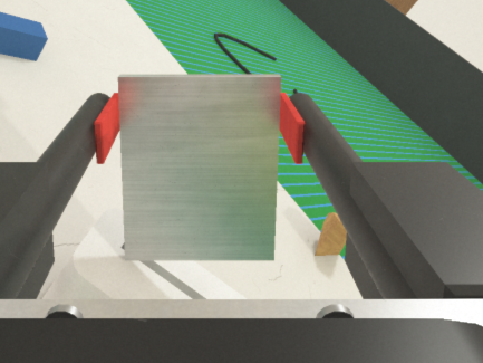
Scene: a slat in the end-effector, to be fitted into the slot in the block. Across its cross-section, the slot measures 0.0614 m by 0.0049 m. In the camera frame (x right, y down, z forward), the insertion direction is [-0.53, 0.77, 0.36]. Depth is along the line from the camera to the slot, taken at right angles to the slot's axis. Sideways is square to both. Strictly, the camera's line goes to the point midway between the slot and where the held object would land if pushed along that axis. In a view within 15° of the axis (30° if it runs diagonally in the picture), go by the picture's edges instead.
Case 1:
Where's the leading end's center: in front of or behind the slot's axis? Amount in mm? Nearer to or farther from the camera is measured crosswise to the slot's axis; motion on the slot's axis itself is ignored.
Behind, 0.4 mm
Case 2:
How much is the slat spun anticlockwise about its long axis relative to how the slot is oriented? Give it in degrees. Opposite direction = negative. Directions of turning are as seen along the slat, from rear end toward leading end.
12
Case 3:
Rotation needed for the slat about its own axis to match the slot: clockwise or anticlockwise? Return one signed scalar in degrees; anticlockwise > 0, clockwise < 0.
-12
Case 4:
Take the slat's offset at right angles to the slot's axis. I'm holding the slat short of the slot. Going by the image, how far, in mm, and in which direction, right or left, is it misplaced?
2.2 mm, left
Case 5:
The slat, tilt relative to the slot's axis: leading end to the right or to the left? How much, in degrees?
Right, 34°
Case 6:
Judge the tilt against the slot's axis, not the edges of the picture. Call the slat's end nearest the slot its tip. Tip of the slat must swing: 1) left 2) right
1
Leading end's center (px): [199, 258]
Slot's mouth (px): [182, 286]
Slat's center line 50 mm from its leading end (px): [199, 142]
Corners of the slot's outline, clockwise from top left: [125, 240], [243, 325], [242, 334], [120, 247]
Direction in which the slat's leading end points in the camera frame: [0.00, 0.97, 0.22]
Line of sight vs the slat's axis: 56°
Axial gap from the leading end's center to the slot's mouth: 16.2 mm
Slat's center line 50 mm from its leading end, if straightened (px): [270, 173]
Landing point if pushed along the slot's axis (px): [179, 282]
